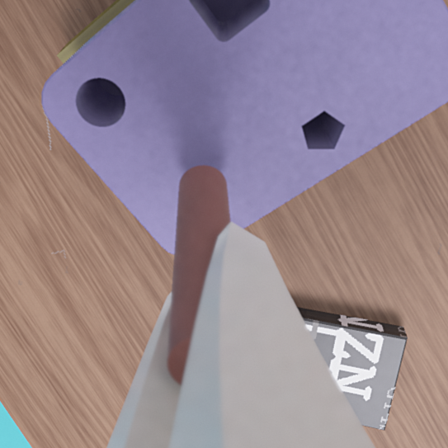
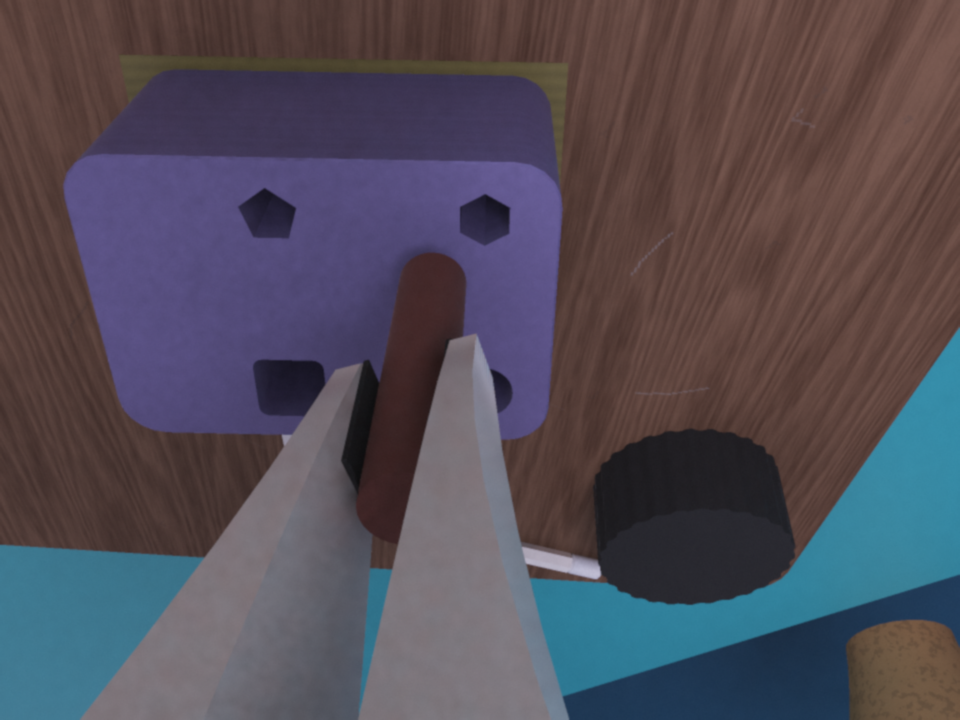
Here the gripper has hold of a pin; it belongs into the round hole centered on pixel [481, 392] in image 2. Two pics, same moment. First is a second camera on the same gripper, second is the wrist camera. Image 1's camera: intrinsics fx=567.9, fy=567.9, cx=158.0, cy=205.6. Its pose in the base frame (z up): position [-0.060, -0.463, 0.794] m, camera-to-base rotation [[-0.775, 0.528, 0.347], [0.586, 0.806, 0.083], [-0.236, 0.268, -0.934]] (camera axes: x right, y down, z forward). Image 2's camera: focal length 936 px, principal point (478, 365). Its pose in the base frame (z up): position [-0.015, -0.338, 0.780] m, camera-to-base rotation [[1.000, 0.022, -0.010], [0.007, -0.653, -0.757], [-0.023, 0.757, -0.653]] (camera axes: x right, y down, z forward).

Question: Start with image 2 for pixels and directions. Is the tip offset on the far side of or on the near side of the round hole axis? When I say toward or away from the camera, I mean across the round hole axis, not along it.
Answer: Near side

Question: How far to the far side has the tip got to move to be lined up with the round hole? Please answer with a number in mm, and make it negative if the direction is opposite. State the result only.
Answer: 29

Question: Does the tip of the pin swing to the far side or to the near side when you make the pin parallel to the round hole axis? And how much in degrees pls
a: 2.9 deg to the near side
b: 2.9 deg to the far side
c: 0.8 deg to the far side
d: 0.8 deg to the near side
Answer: a

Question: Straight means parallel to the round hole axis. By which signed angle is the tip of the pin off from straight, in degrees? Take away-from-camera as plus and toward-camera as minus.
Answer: +2.9°

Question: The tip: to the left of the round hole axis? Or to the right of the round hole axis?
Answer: Left

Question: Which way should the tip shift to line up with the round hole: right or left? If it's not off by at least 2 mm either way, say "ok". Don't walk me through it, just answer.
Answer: Right
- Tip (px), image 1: (202, 187)
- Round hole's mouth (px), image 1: (100, 102)
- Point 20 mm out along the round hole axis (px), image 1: (82, 130)
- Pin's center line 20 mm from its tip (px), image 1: (203, 231)
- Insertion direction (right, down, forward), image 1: [0.09, -0.45, 0.89]
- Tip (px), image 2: (433, 282)
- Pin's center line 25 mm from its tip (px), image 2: (422, 361)
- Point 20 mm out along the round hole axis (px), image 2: (479, 461)
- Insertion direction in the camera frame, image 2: [0.02, -0.58, 0.81]
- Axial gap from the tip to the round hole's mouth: 8 mm
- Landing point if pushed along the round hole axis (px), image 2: (435, 260)
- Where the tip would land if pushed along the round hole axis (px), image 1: (203, 174)
